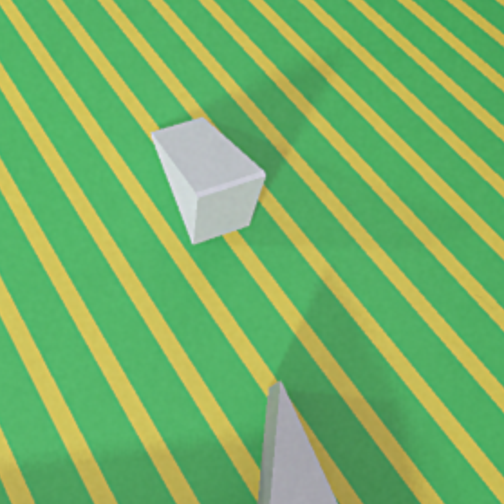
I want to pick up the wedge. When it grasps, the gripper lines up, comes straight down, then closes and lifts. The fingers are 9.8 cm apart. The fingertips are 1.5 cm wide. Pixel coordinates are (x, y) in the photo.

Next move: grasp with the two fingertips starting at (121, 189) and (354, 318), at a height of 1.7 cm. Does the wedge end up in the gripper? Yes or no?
No
